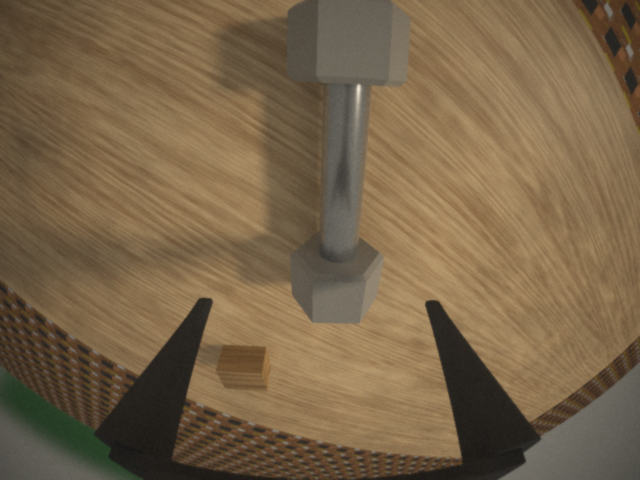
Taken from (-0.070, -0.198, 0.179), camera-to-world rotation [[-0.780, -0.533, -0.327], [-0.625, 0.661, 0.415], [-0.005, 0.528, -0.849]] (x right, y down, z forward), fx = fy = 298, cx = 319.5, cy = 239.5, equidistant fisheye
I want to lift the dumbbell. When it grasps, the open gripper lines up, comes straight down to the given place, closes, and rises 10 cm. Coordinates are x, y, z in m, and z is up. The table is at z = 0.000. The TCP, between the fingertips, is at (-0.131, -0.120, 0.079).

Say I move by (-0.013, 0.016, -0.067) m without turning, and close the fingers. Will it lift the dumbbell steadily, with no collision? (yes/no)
no

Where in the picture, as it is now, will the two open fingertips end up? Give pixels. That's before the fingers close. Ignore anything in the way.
(246, 257) and (394, 258)

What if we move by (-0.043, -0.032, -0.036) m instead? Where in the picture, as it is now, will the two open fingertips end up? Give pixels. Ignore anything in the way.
(322, 262) and (485, 261)

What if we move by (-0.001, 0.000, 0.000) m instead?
(214, 301) and (426, 303)

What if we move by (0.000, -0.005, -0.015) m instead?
(224, 275) and (424, 277)

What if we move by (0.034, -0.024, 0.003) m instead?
(167, 232) and (421, 235)
